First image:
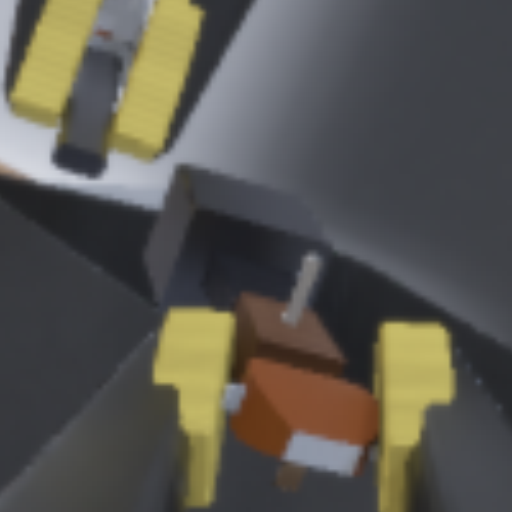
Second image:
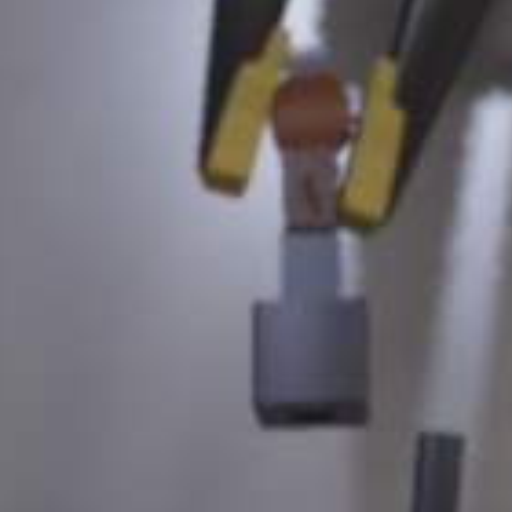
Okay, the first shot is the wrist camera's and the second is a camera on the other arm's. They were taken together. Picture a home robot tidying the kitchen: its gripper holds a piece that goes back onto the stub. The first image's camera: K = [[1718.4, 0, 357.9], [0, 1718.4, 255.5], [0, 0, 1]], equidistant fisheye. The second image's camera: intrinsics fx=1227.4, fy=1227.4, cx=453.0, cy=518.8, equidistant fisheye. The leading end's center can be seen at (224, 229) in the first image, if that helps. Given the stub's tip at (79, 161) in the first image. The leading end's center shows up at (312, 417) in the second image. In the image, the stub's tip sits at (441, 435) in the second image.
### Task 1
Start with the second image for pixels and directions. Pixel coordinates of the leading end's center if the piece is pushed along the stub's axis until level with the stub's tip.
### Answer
(311, 426)
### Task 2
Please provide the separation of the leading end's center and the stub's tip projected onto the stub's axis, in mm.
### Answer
1.4
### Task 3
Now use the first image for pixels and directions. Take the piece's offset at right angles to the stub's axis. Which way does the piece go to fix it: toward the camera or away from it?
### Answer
Toward the camera, 6.3 mm.
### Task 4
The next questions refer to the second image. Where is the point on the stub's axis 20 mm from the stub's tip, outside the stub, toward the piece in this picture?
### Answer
(454, 297)
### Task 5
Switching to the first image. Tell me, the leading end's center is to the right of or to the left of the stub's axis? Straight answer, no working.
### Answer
Right
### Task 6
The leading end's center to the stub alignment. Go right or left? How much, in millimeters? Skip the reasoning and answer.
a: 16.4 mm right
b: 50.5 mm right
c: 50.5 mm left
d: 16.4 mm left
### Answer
d
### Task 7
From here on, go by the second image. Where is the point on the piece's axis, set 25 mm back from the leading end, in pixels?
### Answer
(310, 247)
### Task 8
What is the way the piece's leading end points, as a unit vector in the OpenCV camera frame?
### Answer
[0.05, 0.98, -0.20]
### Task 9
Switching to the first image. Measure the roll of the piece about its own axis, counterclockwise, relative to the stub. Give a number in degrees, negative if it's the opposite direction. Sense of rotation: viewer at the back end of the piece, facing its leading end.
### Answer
-1.3
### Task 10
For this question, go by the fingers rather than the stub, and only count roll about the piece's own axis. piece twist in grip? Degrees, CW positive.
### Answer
+17.1°
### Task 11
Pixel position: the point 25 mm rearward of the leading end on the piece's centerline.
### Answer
(263, 318)
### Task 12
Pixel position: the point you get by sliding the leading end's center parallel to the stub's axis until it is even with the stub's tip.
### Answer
(224, 225)
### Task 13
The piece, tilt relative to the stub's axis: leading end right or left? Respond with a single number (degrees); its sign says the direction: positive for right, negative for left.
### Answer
-7.5
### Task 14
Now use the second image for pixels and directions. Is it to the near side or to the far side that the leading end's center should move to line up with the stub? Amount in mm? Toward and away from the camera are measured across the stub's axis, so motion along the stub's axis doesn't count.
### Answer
2.4 mm to the near side
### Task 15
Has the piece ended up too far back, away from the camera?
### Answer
Yes
